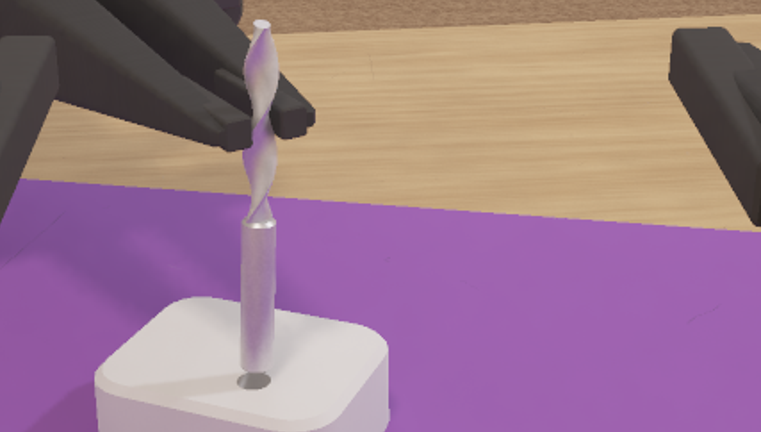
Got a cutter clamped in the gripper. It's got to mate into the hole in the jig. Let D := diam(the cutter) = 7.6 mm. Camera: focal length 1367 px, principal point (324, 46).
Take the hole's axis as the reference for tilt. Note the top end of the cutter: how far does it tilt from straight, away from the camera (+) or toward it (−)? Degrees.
2°

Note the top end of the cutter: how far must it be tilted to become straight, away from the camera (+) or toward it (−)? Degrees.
-2°

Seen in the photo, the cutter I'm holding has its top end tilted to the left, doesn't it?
No

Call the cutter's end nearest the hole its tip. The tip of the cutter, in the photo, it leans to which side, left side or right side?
left

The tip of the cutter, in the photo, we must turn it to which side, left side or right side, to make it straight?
right

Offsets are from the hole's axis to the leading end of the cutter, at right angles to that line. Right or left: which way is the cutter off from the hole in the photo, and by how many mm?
Right, 0.8 mm
